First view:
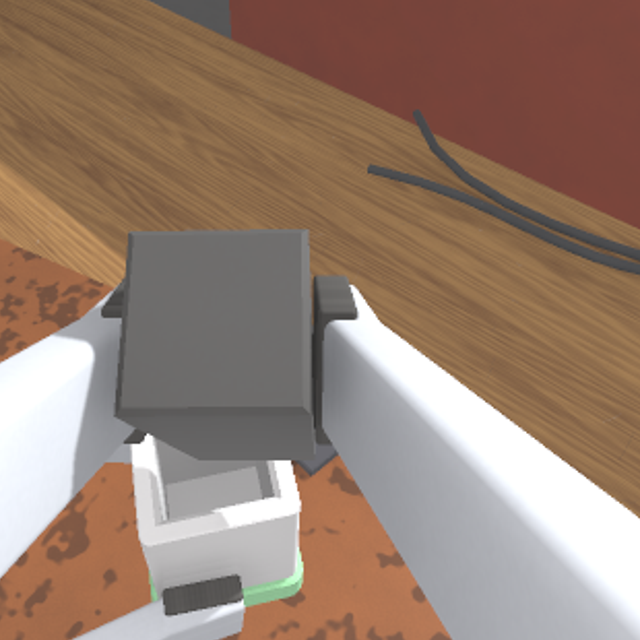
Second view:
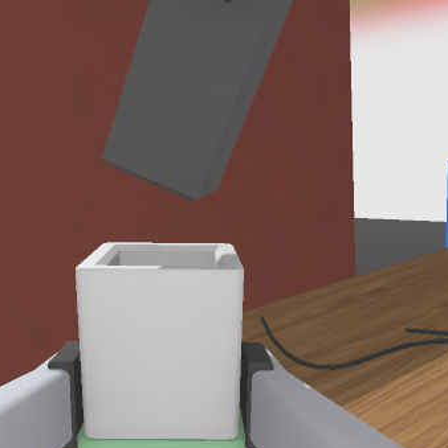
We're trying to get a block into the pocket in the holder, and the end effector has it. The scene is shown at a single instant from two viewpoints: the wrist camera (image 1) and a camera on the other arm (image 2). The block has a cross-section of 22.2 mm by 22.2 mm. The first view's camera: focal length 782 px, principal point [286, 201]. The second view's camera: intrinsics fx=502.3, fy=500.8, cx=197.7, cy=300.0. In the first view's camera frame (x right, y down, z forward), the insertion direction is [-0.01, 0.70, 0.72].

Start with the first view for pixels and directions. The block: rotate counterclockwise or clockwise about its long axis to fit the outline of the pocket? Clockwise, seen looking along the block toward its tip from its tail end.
Counterclockwise
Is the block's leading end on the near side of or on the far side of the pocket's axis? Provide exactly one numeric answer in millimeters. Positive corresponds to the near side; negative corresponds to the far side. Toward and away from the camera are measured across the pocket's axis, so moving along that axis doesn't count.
-2
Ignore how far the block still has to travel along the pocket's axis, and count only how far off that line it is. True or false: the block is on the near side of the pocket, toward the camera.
False
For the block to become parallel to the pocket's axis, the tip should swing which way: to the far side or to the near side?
Near side
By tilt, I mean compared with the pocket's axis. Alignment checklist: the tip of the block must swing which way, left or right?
left
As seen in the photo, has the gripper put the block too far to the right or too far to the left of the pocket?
It has put it too far to the right.
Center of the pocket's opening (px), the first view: [209, 453]
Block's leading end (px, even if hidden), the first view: [257, 401]
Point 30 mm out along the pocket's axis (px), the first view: [200, 376]
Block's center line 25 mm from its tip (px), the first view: [247, 380]
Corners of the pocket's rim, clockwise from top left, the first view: [149, 415], [253, 395], [274, 494], [161, 518]
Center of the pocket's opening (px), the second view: [164, 254]
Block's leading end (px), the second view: [162, 178]
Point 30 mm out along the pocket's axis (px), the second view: [162, 108]
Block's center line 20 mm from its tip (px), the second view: [193, 91]
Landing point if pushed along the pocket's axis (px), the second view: [163, 246]
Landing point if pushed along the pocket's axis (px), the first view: [259, 439]
